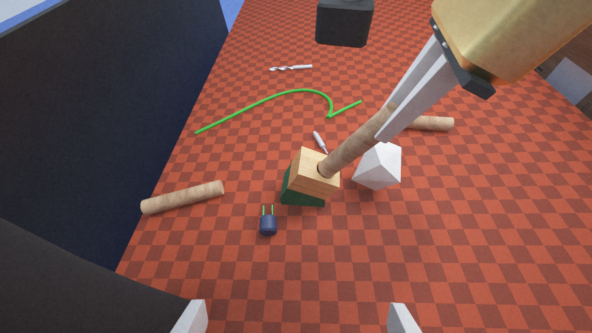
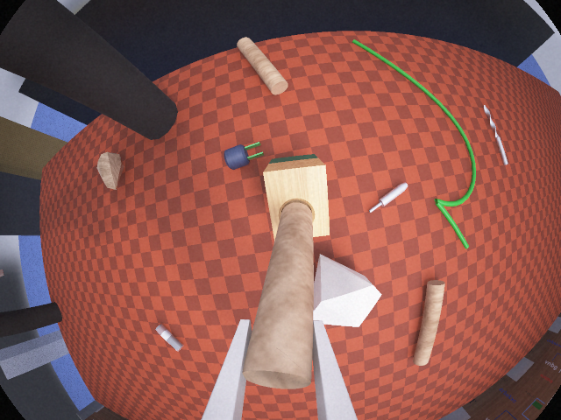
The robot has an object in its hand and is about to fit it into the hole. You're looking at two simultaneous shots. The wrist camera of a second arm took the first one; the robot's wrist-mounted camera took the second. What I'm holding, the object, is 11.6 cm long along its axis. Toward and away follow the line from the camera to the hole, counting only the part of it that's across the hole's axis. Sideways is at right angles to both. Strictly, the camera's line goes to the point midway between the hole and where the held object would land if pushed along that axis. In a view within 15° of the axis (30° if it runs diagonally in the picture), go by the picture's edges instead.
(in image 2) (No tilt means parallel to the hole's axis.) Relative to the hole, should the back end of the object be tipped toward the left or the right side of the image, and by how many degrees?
Toward the right side, 4 degrees
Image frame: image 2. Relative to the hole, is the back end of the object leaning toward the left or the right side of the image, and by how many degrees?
Toward the left side, 4 degrees
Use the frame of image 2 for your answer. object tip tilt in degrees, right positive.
4
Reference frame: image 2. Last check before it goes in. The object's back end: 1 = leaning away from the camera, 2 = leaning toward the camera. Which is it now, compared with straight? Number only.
1
